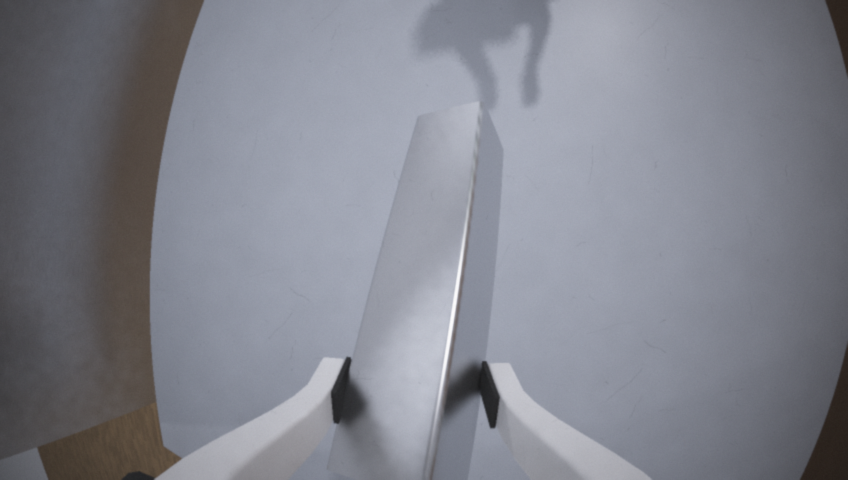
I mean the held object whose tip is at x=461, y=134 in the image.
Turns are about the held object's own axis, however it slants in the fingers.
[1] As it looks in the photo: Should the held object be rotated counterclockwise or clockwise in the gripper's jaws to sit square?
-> Clockwise
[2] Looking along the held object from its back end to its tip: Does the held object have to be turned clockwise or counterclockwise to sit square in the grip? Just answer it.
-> Clockwise
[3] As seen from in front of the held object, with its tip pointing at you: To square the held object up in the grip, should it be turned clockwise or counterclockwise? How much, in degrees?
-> Counterclockwise, 26°
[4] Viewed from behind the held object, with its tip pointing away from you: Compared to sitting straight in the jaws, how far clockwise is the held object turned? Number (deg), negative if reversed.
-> -26
